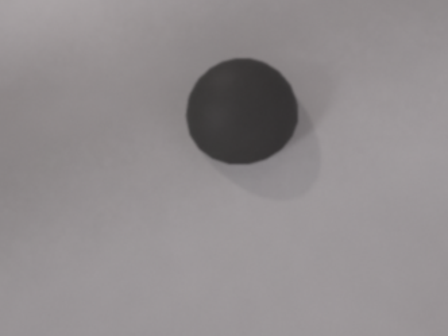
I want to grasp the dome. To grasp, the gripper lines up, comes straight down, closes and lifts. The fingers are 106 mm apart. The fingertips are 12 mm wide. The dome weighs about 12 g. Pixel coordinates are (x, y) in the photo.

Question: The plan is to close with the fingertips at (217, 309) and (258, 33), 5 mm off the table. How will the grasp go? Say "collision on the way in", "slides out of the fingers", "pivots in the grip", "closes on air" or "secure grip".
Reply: secure grip
